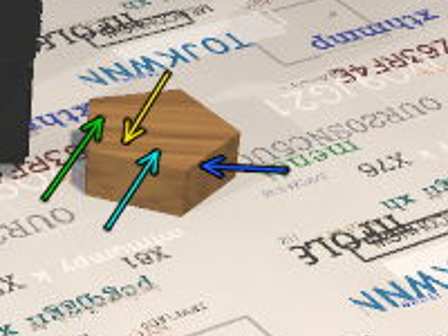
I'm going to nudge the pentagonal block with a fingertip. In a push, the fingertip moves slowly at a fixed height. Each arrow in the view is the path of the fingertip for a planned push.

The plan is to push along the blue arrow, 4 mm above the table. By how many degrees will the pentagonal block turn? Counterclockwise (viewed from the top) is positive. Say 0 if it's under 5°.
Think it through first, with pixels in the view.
The push goes from (286, 170) to (203, 165).
In the view, it goes mostly left.
The center of mass is at (154, 150). Projected to the push's height, it's at (153, 163).
The push's line passes through the center of mass.
Pushing left, through the center of mass, slides it with almost no turn.
Answer: 0
